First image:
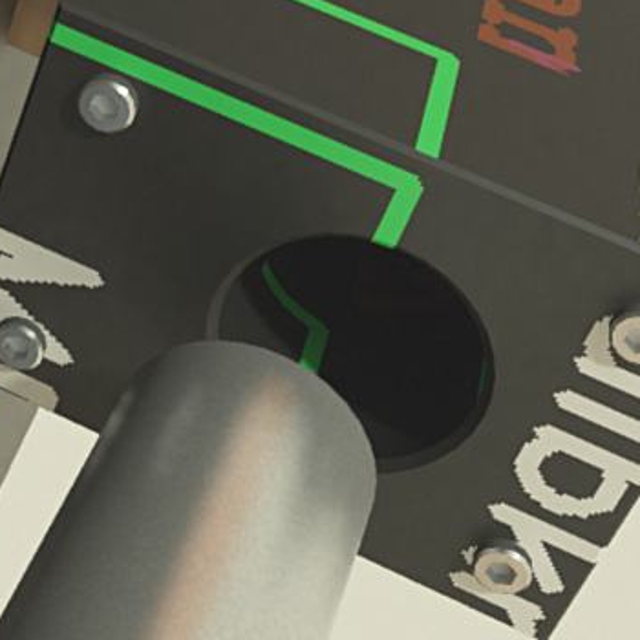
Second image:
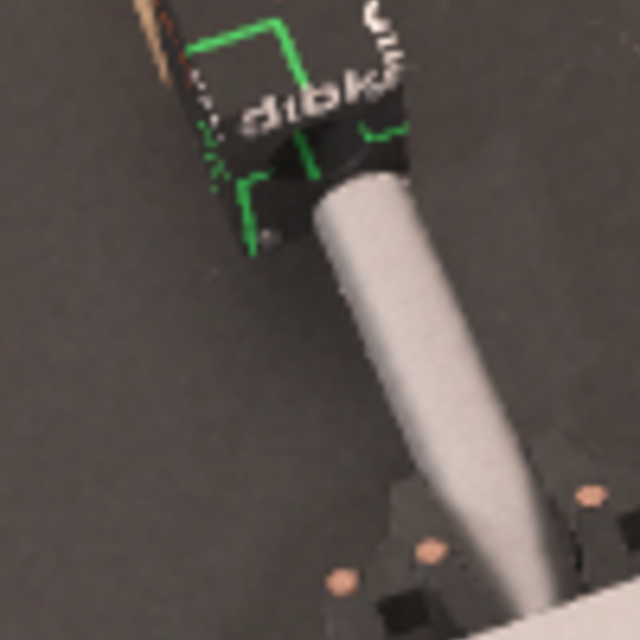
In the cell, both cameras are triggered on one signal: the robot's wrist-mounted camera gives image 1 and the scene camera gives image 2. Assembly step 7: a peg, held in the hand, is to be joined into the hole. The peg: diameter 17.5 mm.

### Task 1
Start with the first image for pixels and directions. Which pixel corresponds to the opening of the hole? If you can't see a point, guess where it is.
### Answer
x=346, y=356

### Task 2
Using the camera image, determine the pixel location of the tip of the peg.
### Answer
x=250, y=436

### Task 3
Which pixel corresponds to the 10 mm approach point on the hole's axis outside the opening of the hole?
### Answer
x=322, y=447

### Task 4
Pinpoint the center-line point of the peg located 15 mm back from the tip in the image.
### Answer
x=185, y=587

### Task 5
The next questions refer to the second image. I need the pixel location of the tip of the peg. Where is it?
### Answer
x=355, y=192

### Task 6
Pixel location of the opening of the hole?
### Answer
x=320, y=153

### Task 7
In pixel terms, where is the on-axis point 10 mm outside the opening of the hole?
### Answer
x=339, y=199

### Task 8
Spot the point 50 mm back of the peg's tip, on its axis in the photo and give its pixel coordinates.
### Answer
x=460, y=437

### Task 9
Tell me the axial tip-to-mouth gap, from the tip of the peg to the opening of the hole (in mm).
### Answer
7 mm

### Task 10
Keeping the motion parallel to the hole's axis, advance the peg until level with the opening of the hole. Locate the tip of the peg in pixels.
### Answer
x=341, y=159

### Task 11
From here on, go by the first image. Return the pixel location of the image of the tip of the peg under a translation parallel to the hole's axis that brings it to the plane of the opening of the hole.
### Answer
x=271, y=370

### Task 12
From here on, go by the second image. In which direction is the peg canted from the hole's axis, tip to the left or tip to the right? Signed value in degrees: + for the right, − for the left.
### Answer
0

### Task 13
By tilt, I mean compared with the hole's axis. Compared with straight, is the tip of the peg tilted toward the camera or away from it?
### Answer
The tip is tilted 3° toward the camera.

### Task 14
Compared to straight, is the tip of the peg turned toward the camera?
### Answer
Yes

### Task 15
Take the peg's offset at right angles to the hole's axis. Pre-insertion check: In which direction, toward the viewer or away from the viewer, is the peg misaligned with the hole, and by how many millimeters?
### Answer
Away from the viewer, 5 mm

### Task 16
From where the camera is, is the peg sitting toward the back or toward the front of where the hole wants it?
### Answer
back
